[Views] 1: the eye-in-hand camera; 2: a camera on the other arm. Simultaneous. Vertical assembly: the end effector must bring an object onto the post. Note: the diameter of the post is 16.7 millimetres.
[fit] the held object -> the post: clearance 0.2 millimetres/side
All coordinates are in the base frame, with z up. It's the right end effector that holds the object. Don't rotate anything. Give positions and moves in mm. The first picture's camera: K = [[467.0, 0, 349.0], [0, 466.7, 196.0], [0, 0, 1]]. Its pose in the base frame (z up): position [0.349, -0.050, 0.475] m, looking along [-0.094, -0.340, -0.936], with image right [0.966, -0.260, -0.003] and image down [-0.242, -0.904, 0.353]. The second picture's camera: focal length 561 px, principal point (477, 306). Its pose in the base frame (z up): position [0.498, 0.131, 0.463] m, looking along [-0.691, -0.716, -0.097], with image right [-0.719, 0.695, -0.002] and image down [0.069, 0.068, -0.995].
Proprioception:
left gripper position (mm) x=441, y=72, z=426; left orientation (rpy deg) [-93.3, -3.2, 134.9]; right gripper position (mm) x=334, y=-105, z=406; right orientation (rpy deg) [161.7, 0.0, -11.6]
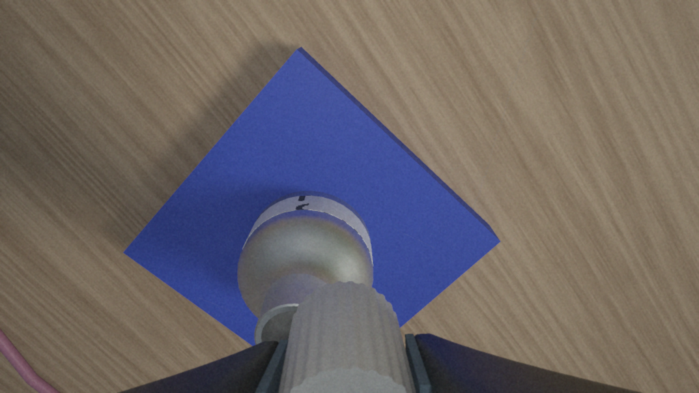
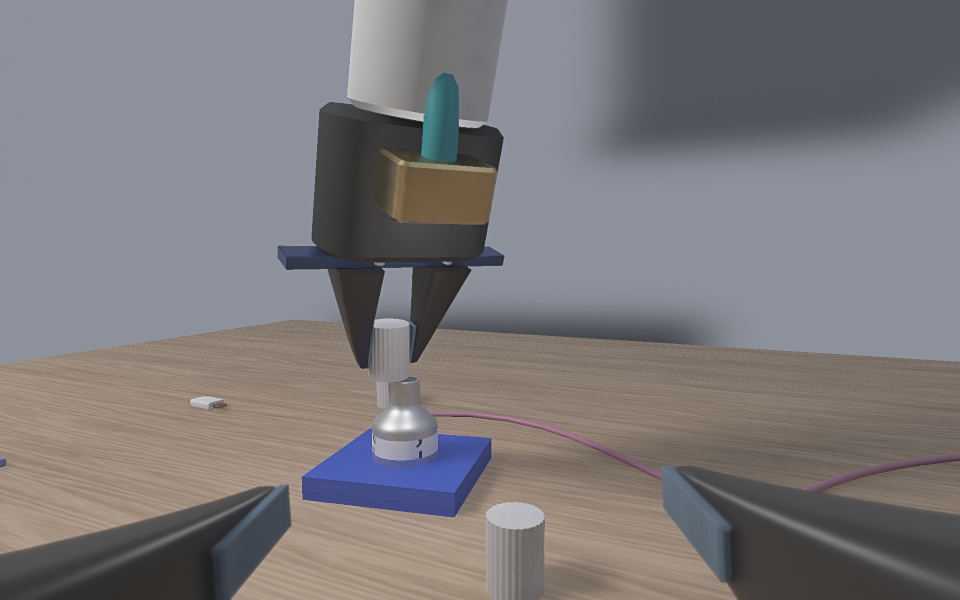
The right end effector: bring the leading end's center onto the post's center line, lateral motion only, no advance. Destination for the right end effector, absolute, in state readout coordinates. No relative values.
x=323, y=-107, z=406
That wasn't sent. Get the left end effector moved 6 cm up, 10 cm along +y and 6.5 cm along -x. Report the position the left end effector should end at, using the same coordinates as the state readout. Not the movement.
x=376, y=172, z=486
